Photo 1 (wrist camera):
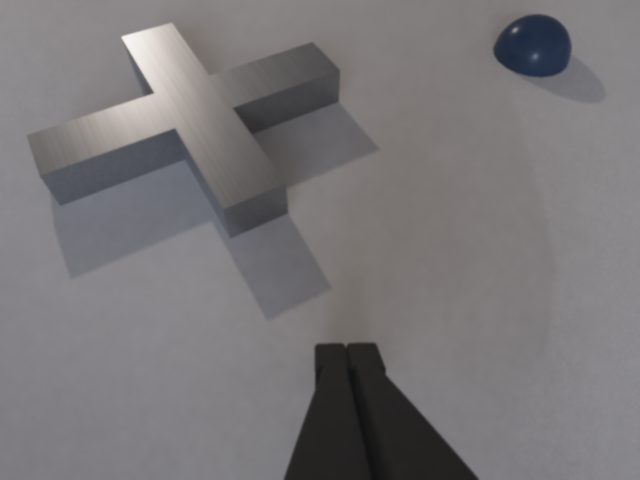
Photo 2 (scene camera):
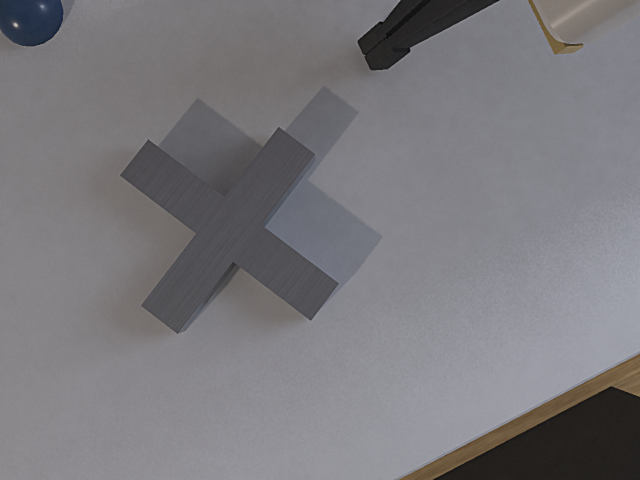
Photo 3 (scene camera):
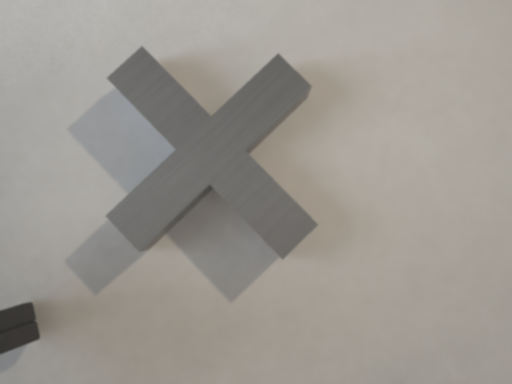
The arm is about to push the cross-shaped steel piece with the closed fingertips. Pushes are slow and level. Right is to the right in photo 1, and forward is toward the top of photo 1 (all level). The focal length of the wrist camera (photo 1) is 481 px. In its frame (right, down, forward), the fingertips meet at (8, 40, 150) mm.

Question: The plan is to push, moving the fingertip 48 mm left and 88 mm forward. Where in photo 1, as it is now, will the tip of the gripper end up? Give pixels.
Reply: (223, 164)

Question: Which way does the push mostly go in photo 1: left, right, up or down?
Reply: up

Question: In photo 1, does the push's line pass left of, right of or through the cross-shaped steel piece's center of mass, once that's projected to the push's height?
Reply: Through it

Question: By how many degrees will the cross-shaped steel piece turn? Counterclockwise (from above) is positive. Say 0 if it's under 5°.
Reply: 0

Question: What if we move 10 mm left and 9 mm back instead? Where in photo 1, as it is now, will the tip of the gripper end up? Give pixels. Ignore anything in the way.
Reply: (313, 399)

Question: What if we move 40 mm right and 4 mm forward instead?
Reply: (470, 358)

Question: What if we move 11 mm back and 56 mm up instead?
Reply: (361, 325)

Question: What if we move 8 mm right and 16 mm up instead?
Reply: (375, 350)
